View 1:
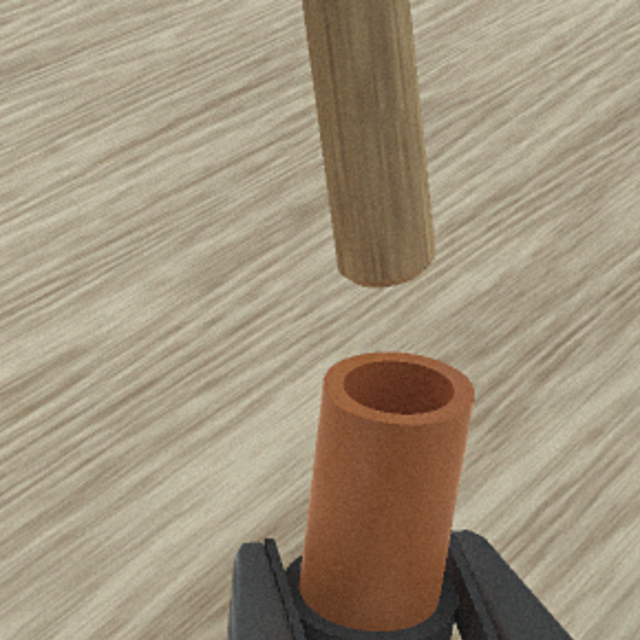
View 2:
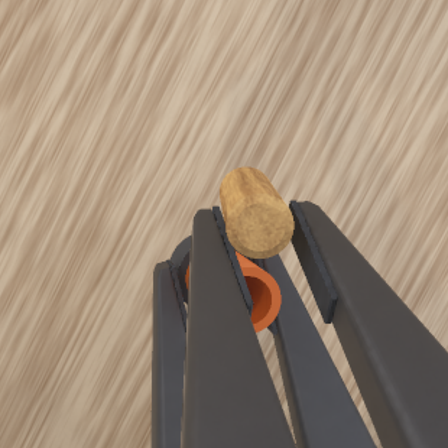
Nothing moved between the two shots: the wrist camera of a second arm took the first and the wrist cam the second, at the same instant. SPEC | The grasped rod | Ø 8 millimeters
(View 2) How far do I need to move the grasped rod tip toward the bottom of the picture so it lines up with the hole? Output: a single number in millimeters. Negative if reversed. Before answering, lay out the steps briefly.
Leading end at (245, 191), hole at (246, 301)
Gap along the axis ≈ 0.8 mm
Pushed straight in, it lands at (243, 190)
Its miss has a component of 110.5 px toward the top of the picture
Scale that way ≈ 6.15 px/mm
Offset = 110.5 / 6.15 = 18.0 mm
So: 18.0

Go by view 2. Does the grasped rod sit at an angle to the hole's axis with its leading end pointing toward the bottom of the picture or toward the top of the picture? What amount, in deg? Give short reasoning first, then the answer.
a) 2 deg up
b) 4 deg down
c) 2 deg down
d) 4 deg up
Leading end at (245, 191)
30 mm back along its center line: (253, 212)
If it were straight, that would be at (306, 221)
The difference has a component of 8.2 px toward the top of the picture
At about 7.43 px/mm, that's 8.2 / 7.43 = 1.1 mm
Its back end leans asin(1.1 / 30) = 2° that way, so its leading end points toward the bottom of the picture
So: c

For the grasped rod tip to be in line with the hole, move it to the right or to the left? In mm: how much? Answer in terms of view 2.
Right, 1.4 mm

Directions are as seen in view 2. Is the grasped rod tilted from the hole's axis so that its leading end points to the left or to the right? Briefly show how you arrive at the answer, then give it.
Leading end at (245, 191)
30 mm back along its center line: (253, 212)
If it were straight, that would be at (306, 221)
The difference has a component of 51.0 px to the left
At about 7.44 px/mm, that's 51.0 / 7.44 = 6.9 mm
Its back end leans asin(6.9 / 30) = 13° that way, so its leading end points to the right
So: Right
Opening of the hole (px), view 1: (398, 387)
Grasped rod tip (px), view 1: (388, 273)
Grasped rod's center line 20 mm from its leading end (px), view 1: (359, 35)
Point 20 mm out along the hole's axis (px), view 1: (435, 133)
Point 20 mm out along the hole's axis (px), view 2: (283, 331)
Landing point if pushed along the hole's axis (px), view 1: (386, 281)

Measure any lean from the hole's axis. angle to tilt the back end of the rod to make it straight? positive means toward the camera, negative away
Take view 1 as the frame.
+2°

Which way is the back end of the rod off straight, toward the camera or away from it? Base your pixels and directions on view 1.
Away from the camera, by 2°.
